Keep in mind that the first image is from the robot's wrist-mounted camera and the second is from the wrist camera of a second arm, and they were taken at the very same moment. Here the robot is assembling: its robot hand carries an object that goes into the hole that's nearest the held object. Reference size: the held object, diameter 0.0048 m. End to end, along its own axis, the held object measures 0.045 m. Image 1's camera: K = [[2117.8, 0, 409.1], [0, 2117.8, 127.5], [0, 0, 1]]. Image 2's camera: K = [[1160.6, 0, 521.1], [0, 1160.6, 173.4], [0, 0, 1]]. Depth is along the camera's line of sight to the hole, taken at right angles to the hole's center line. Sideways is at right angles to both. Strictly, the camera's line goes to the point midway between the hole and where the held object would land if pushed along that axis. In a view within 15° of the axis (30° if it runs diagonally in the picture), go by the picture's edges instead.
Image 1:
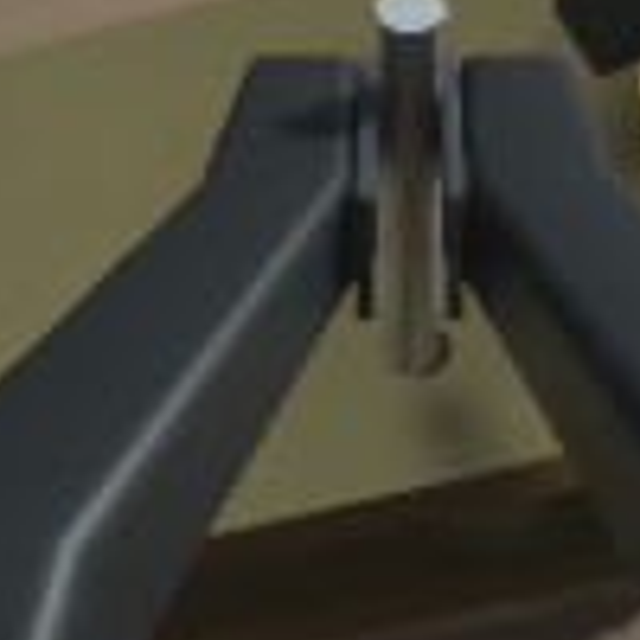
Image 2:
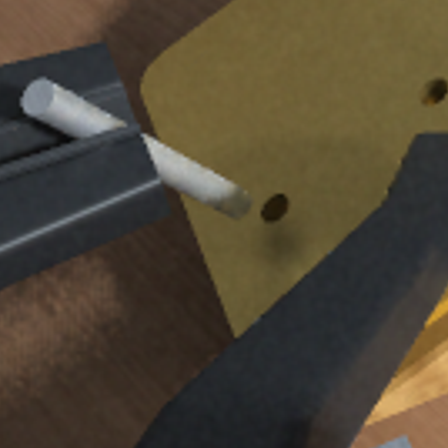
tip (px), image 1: (409, 353)
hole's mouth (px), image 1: (423, 351)
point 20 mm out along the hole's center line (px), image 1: (362, 220)
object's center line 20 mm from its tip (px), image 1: (409, 218)
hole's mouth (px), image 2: (275, 208)
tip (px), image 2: (238, 204)
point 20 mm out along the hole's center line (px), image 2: (199, 140)
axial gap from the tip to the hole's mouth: 5.1 mm
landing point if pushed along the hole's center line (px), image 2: (256, 220)
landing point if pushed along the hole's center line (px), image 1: (424, 384)
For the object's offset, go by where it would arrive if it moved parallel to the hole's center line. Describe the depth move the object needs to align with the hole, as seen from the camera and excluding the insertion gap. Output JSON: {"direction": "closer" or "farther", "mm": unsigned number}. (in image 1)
{"direction": "farther", "mm": 3.3}
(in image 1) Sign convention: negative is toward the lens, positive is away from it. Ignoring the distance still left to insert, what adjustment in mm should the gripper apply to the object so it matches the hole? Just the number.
3.3
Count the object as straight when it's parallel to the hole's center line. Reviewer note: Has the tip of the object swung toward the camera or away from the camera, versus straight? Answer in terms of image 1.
The tip has swung 7° away from the camera.
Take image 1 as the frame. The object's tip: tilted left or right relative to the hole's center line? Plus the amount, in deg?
14° left
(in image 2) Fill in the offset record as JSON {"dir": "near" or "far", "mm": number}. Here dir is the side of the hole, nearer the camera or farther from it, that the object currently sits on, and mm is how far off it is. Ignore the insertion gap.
{"dir": "far", "mm": 1.3}
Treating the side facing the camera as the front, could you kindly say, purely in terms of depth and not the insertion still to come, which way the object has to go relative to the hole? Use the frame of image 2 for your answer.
Toward the front
